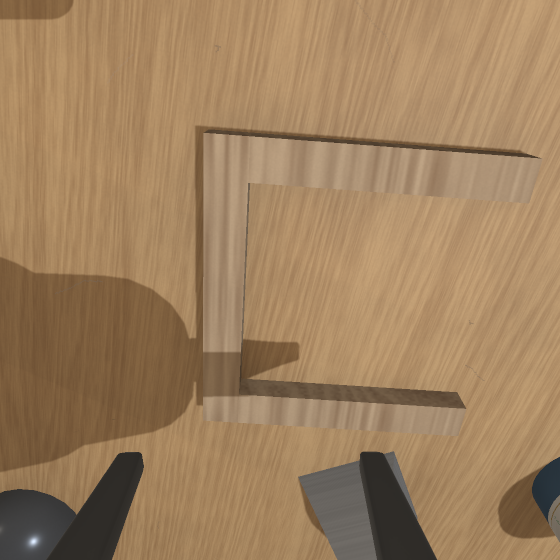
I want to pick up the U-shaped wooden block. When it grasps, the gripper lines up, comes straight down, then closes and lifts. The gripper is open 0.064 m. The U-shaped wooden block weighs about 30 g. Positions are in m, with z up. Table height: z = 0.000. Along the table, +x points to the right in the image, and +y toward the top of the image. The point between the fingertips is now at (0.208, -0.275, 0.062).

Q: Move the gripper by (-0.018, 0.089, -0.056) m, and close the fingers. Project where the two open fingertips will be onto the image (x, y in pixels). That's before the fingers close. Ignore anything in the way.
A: (102, 125) and (297, 123)

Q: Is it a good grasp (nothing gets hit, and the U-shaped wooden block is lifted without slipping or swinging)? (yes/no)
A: no
